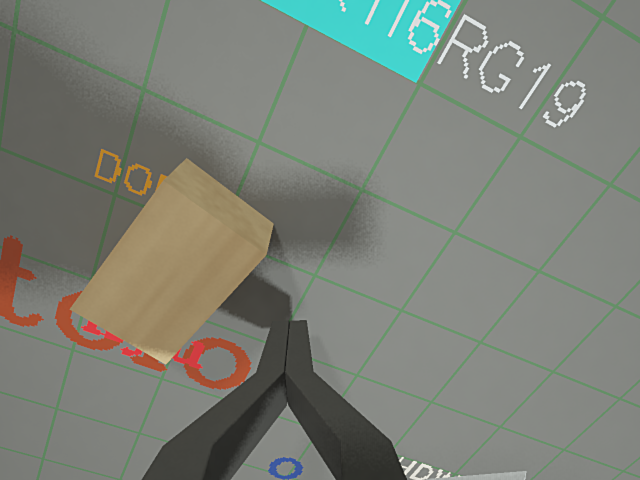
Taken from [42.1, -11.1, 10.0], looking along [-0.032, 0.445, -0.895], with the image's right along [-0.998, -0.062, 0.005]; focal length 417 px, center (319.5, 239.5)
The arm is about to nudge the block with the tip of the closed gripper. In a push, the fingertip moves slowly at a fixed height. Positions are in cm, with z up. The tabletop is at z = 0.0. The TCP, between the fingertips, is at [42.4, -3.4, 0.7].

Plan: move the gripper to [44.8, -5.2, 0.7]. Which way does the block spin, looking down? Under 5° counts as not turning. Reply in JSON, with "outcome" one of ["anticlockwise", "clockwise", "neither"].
{"outcome": "neither"}

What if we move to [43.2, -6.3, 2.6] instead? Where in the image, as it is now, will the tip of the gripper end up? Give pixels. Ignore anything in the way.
[252, 287]

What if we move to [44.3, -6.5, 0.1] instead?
[222, 222]
